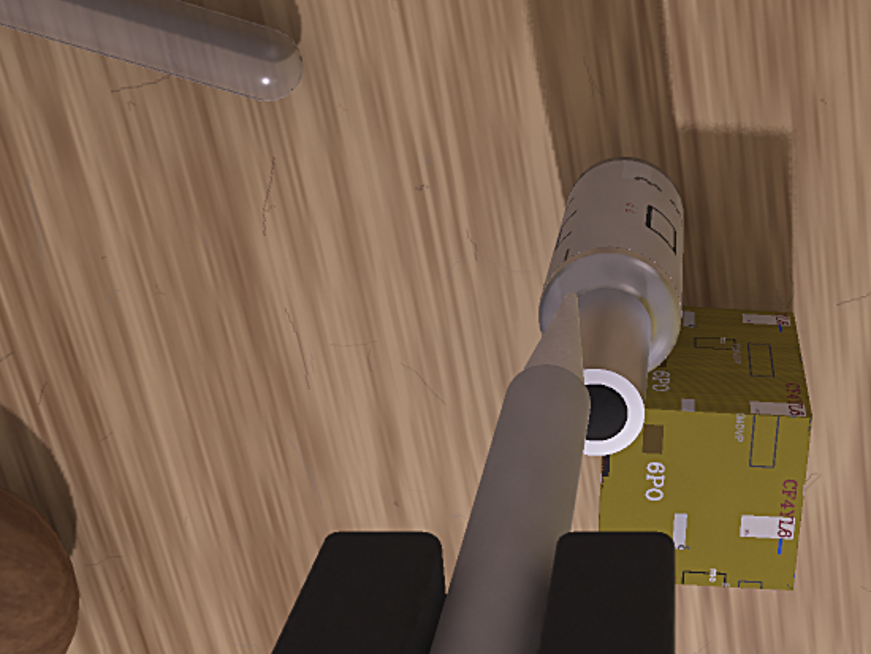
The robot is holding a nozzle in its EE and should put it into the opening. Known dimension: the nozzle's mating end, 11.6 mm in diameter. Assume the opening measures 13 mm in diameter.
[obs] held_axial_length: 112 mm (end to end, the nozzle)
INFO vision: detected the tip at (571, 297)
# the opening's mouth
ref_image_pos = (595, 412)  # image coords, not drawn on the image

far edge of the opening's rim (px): (590, 440)
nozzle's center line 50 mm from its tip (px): (541, 429)
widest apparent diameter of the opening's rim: 65 px
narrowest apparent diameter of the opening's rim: 57 px
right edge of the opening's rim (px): (627, 418)
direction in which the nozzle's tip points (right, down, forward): [0.00, -0.38, 0.93]
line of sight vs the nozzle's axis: 24°
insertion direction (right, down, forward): [0.00, -0.38, 0.93]
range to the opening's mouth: 25.9 cm
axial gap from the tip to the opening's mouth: 9.1 mm
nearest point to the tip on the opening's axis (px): (592, 435)
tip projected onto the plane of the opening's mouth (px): (575, 279)
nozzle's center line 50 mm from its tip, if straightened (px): (541, 429)

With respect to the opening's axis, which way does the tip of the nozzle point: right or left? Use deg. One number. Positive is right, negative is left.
0

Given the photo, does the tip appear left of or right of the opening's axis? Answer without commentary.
left

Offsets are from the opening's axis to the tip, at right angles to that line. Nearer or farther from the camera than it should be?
nearer

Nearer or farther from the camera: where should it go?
farther
